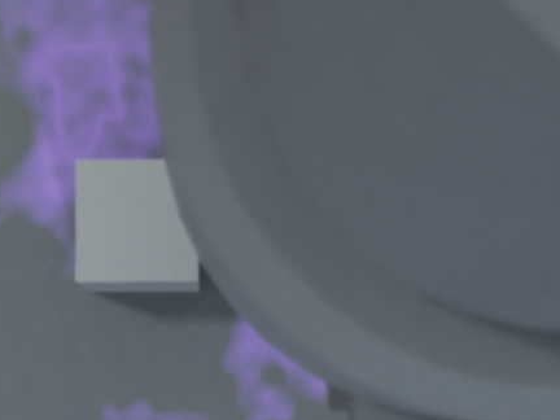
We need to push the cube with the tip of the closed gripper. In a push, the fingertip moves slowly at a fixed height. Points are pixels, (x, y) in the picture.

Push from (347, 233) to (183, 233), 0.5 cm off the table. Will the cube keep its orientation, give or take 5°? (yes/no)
yes
